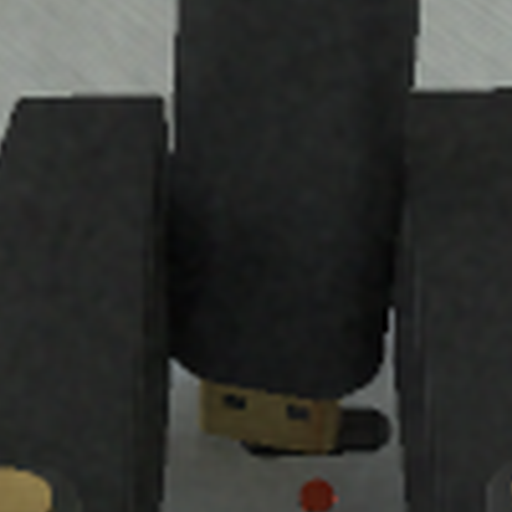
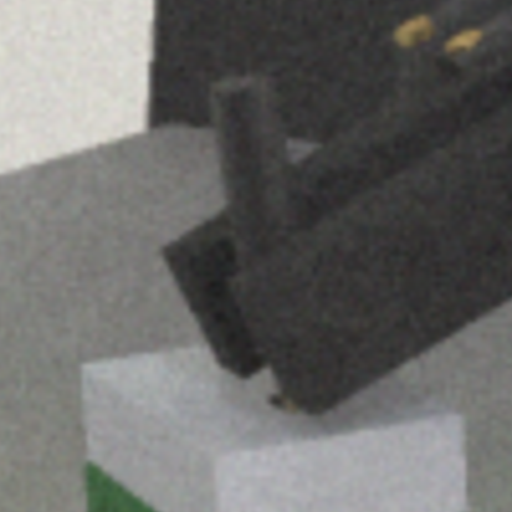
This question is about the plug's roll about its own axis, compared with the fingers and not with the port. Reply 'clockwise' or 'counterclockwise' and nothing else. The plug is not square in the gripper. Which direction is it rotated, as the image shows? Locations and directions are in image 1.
clockwise
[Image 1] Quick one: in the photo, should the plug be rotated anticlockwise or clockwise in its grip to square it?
It should be rotated anticlockwise in its grip.
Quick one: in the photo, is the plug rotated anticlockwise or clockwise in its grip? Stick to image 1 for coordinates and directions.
It's rotated clockwise in its grip.
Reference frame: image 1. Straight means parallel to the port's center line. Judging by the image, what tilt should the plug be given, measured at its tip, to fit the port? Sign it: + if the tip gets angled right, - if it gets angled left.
6°
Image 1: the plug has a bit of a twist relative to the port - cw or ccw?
cw
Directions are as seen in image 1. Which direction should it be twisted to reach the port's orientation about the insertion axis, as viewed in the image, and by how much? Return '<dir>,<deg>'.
counterclockwise,11
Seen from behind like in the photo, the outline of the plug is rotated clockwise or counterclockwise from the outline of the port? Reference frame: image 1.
clockwise
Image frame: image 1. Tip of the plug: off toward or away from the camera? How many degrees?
Toward, 4°
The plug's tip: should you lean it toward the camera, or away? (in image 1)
away
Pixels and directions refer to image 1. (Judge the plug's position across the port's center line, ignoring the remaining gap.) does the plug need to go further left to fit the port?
no
